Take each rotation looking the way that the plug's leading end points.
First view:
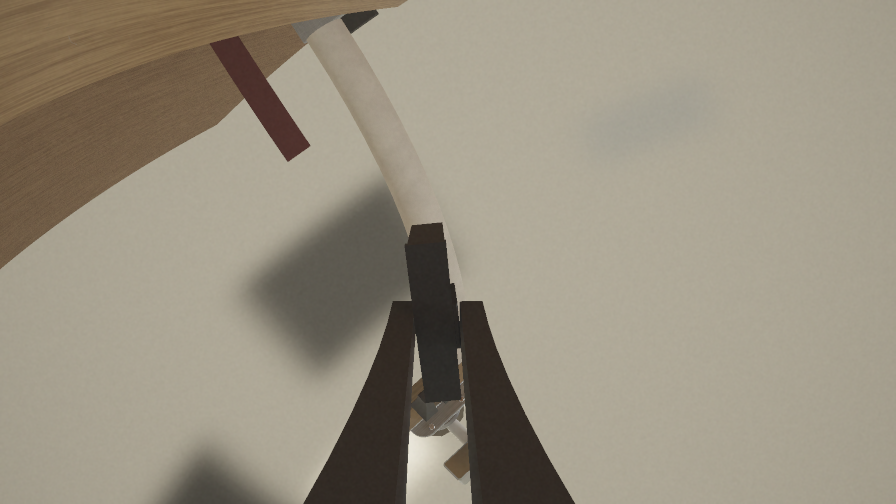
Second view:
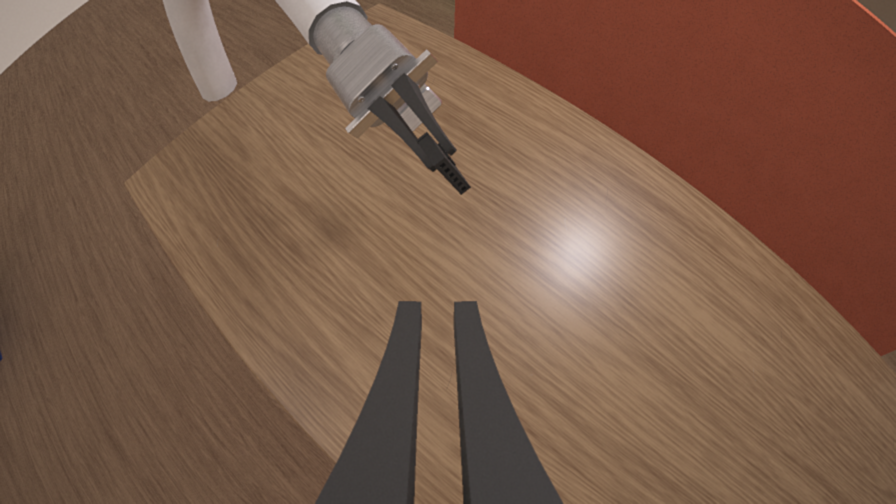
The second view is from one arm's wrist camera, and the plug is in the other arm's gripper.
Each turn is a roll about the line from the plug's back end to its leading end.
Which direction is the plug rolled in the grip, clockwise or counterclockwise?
Counterclockwise
